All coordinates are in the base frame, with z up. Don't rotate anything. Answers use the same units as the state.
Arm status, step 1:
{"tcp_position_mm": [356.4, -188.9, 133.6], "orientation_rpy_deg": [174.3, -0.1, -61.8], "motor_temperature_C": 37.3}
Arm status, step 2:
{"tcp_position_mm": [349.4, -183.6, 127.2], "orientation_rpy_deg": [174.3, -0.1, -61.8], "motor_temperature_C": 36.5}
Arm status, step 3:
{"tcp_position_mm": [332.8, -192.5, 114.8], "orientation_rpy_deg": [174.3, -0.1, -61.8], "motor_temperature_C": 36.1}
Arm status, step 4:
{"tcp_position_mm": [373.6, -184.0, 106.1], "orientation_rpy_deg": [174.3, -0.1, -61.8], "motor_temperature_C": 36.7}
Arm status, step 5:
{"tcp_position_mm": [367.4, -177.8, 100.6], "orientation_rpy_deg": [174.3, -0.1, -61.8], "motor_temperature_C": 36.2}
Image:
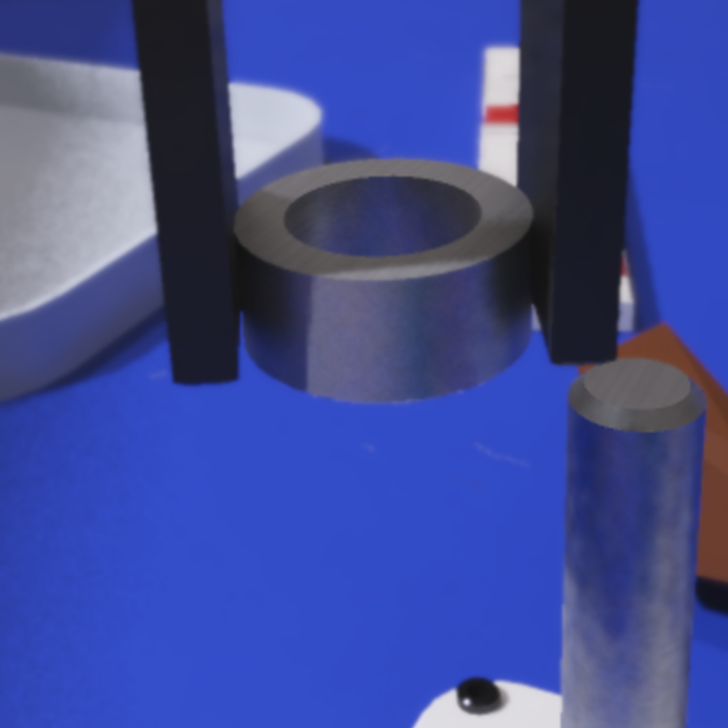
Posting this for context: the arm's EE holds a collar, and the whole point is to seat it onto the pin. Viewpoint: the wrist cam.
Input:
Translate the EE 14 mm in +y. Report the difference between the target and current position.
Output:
[0.0, 14.0, 0.0]
